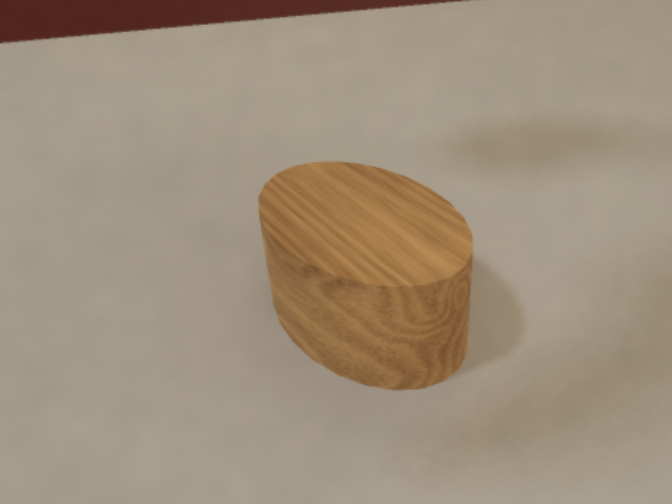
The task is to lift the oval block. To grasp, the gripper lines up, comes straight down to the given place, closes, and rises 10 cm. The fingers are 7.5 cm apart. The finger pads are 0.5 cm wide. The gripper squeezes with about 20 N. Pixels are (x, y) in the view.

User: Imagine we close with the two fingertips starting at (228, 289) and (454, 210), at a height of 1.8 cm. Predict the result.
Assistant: It's held firmly, and lifts cleanly.
